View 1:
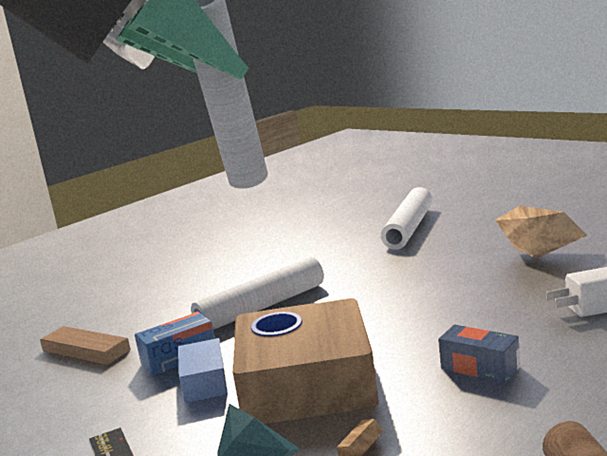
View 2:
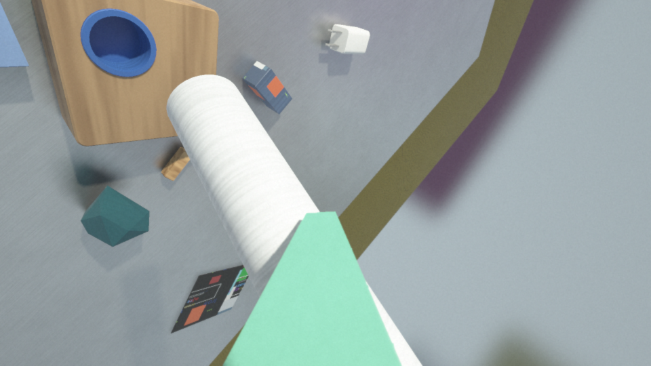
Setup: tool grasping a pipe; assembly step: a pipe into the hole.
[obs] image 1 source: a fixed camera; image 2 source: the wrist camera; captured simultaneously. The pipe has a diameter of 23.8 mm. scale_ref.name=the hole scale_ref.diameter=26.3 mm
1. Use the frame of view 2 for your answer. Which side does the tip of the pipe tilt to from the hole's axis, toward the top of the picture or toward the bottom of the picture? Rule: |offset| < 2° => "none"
Up
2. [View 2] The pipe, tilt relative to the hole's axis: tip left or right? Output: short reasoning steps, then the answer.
Tip at (206,105)
50 mm back along its center line: (278,229)
If it were straight, that would be at (306,185)
The difference has a component of 32.9 px left
At about 3.7 px/mm, that's 32.9 / 3.7 = 8.9 mm
Its rear end leans asin(8.9 / 50) = 10° that way, so its tip points right
=> Right
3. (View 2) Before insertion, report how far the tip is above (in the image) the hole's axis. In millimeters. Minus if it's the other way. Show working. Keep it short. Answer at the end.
Tip at (206,105), hole at (122,45)
Gap along the axis ≈ 92.7 mm
Pushed straight in, it lands at (113,33)
Its miss has a component of 14.1 px toward the top of the picture
Scale that way ≈ 2.39 px/mm
Offset = 14.1 / 2.39 = 5.9 mm
=> +5.9
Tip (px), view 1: (248,177)
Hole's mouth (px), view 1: (276,322)
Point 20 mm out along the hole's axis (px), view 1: (271,293)
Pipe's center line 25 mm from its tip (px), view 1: (238,140)
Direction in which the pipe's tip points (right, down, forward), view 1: [0.18, 0.79, 0.59]
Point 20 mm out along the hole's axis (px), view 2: (136,57)
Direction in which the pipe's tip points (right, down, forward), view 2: [-0.54, -0.77, 0.34]
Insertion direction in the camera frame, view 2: [-0.71, -0.53, 0.47]
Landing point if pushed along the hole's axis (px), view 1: (271,319)
